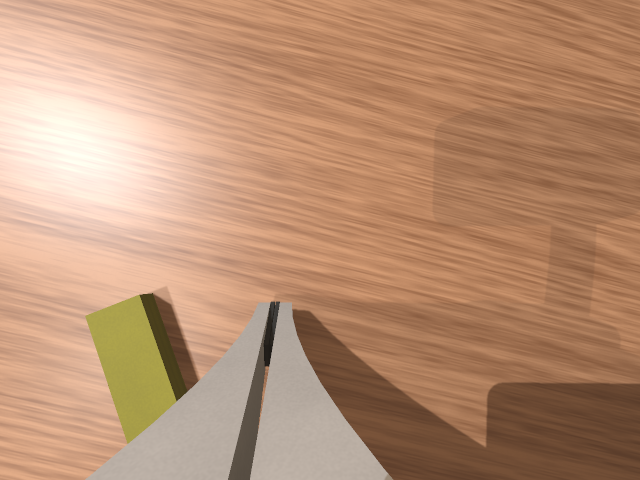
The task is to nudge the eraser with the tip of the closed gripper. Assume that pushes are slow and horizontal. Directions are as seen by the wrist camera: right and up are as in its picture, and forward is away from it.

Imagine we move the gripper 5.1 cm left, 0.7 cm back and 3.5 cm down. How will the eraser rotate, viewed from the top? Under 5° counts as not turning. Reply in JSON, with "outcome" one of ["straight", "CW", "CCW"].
{"outcome": "CW"}

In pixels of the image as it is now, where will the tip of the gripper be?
(141, 407)

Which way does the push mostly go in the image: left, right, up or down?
left

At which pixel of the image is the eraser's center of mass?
(142, 366)
